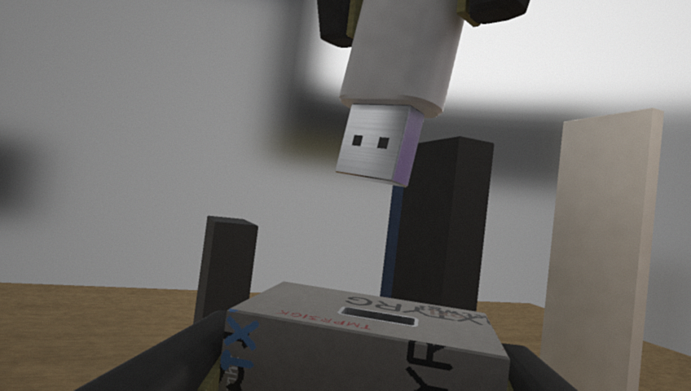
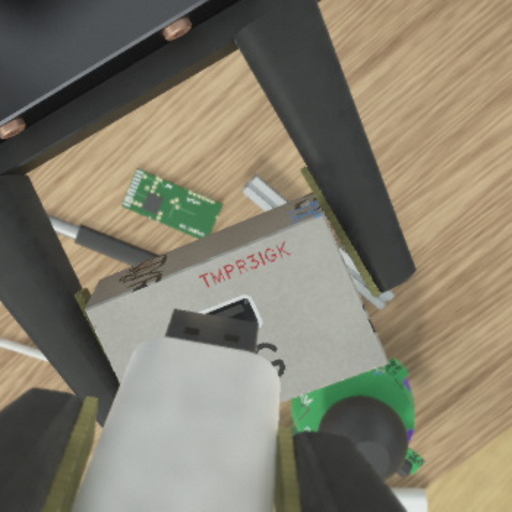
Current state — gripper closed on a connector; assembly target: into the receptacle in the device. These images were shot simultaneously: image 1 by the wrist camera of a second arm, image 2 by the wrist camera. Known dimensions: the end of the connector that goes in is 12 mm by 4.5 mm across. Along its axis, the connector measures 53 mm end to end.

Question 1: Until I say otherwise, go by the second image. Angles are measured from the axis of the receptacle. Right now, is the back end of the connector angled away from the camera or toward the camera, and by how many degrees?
Away from the camera, 6 degrees
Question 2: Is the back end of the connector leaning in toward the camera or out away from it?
away
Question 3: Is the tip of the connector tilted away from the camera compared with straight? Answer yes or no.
no
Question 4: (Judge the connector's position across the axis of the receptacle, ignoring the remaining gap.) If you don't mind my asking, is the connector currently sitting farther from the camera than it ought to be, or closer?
closer
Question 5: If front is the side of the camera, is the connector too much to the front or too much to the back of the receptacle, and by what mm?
Too much to the front, 8.4 mm.
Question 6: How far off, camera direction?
8.4 mm too close to the camera.
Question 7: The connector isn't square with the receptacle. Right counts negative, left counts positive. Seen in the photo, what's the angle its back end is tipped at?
4°
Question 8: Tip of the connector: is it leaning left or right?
Right.
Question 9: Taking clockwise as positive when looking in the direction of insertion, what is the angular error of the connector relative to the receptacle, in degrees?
31°
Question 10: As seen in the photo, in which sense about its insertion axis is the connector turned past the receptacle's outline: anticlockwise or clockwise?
clockwise
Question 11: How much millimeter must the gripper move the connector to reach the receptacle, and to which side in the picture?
0.6 mm to the right
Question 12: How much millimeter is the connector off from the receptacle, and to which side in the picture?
0.6 mm to the left
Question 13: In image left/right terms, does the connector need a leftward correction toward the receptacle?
No
